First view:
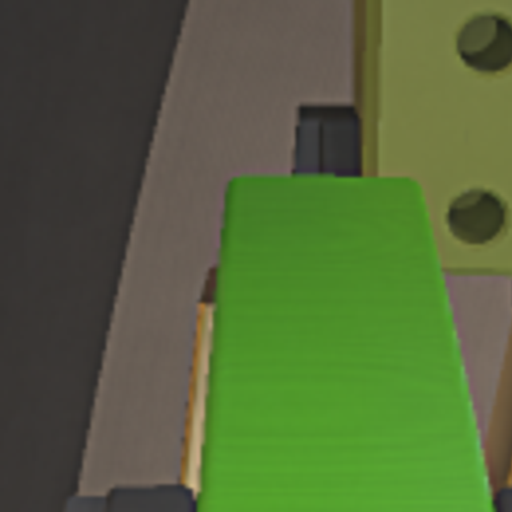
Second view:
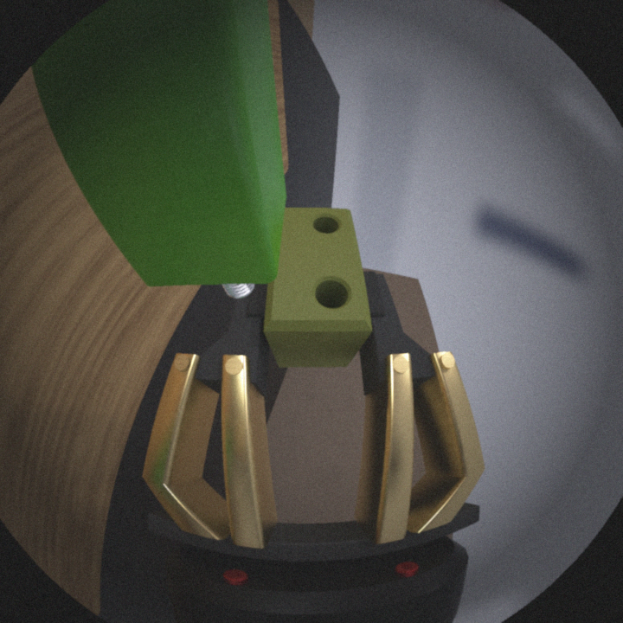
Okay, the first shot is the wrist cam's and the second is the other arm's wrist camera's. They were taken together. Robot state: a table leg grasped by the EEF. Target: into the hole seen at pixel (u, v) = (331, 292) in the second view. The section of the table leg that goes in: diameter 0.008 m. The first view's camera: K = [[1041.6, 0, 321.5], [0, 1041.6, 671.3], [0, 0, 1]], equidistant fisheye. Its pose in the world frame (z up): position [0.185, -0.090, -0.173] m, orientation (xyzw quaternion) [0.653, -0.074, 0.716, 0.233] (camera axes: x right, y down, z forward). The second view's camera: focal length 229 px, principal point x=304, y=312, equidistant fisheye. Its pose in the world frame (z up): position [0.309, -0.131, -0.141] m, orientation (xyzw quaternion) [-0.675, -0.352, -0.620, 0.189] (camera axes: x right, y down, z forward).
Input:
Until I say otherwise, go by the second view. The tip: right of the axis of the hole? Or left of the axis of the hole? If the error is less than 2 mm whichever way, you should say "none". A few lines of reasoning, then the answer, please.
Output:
Tip at x=240, y=286, hole at x=331, y=292
Gap along the axis ≈ 2.4 mm
Pushed straight in, it lands at x=242, y=291
Its miss has a component of 90.1 px left
Scale that way ≈ 3.82 px/mm
Offset = 90.1 / 3.82 = 23.6 mm
Answer: left
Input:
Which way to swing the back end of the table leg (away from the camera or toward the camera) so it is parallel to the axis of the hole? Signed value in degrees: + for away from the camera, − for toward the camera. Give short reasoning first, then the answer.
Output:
If it were straight, the table leg would be seen about 37° from end-on
It's seen about 37° from end-on
Its back end leans 37 - 37 = 0°
Answer: 0
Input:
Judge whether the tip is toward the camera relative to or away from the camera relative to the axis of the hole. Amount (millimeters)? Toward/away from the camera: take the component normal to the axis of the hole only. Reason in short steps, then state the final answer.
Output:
The second view: tip at x=240, y=286, hole at x=331, y=292
The first view: tip at x=320, y=219, hole at x=476, y=219
Let g be the gap along the axis, d the offset away from the second view's camera, and s the offset to the right in the second view
s ≈ -23.6 mm
In the second view it looks -2.8 mm out along the axis: 0.55 g + 0.78 d + 0.3 s = -2.8
In the first view it looks -9.9 mm out along the axis: 0.35 g - 0.88 d + 0.31 s = -9.9
Solving: g = 2.3 mm, d = 3.9 mm
Answer: away, 3.9 mm
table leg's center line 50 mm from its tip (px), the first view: x=328, y=365
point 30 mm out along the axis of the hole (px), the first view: x=511, y=293
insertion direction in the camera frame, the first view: [-0.02, -0.69, 0.73]
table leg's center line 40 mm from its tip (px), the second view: x=185, y=133
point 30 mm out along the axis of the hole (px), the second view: x=349, y=193
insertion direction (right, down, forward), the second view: [0.00, 0.46, 0.89]
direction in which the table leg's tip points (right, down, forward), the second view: [0.00, 0.46, 0.89]
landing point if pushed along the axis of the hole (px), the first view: x=319, y=214
